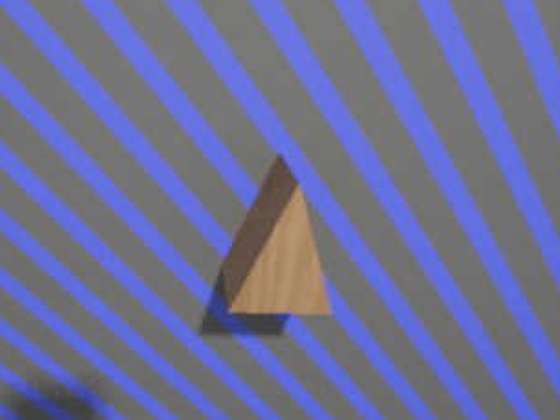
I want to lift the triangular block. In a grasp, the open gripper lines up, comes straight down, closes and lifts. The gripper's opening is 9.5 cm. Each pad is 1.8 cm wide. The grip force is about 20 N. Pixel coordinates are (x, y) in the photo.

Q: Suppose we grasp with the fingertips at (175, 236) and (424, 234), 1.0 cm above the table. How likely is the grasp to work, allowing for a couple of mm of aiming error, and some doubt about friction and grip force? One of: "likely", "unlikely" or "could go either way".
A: likely
